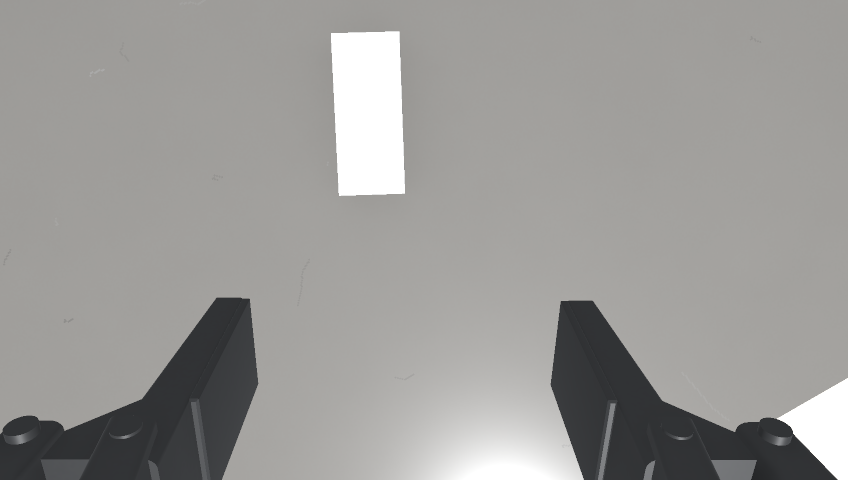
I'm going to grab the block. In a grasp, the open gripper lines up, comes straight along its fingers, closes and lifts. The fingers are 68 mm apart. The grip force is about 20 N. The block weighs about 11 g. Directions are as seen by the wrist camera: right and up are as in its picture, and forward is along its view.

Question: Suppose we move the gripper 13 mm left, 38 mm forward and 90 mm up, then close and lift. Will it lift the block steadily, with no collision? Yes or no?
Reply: No

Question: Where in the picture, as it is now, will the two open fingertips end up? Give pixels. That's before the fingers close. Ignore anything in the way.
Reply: (245, 5) and (480, 10)

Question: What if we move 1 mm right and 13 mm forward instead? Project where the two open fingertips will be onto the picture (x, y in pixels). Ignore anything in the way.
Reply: (273, 333) and (548, 335)

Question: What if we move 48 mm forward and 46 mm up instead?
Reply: (298, 164) and (521, 167)

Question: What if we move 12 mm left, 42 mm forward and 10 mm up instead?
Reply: (255, 284) and (485, 286)

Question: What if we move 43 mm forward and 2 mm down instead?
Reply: (295, 325) and (523, 326)

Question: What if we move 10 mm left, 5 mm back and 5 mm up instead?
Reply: (202, 324) and (514, 326)

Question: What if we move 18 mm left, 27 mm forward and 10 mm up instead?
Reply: (214, 286) and (466, 288)

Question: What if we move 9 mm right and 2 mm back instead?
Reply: (291, 343) and (594, 345)
